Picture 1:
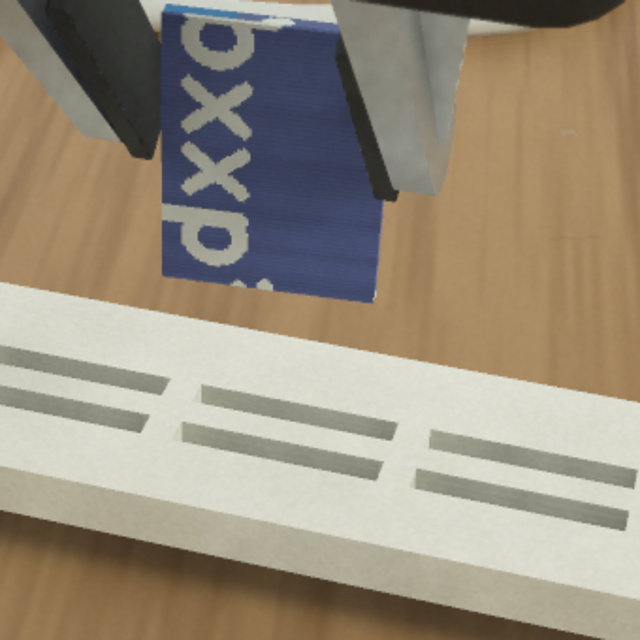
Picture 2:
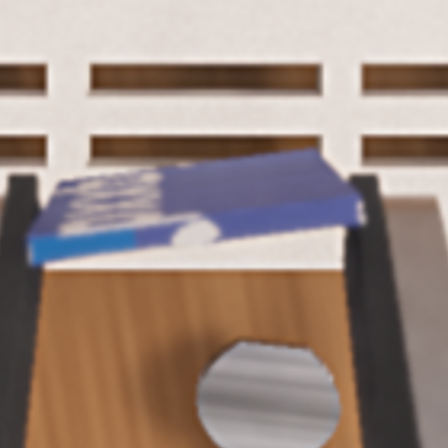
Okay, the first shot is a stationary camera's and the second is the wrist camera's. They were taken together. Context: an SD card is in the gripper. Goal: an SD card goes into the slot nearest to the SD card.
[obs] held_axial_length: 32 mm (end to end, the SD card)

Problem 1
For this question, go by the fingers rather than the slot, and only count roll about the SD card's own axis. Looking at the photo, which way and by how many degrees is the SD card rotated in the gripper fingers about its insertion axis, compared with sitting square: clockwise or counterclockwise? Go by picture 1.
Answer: counterclockwise, 6.8°
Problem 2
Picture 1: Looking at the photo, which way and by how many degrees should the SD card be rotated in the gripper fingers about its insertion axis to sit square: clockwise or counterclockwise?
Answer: clockwise, 6.8°
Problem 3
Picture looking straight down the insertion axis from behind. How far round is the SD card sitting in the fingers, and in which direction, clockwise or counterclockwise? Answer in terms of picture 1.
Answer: 6.8° counterclockwise
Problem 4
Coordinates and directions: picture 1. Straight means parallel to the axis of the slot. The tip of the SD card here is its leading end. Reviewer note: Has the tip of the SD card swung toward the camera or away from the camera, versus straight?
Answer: The tip has swung 1.6° toward the camera.
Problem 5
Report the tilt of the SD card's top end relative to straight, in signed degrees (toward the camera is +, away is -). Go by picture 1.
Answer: -1.6°
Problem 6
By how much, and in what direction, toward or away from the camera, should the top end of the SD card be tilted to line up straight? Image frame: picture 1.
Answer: 1.6° toward the camera
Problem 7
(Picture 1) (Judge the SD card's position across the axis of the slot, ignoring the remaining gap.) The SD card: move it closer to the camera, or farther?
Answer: Closer
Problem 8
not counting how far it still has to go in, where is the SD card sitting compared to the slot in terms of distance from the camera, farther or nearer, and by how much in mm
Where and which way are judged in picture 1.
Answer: farther, 1.4 mm
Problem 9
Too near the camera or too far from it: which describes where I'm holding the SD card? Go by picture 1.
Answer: Too far from it.
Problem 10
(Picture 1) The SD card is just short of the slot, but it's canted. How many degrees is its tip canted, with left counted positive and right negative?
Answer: +1.6°
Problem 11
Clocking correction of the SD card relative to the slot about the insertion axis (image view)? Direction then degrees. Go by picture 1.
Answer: CW 6.8 deg
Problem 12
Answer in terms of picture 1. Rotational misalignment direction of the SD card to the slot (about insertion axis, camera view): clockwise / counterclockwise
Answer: counterclockwise
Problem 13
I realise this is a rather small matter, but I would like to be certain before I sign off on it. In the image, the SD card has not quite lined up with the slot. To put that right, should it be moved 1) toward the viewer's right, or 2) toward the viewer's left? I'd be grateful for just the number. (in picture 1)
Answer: 1
